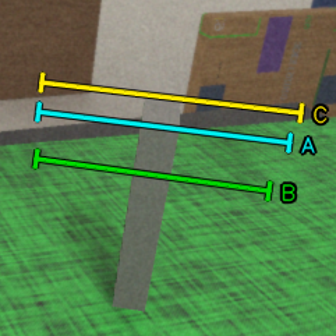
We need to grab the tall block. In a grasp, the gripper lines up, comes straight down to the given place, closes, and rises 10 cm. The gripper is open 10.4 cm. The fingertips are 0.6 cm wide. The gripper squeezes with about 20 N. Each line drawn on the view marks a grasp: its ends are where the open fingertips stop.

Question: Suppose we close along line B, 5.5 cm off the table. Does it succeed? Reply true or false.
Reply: true
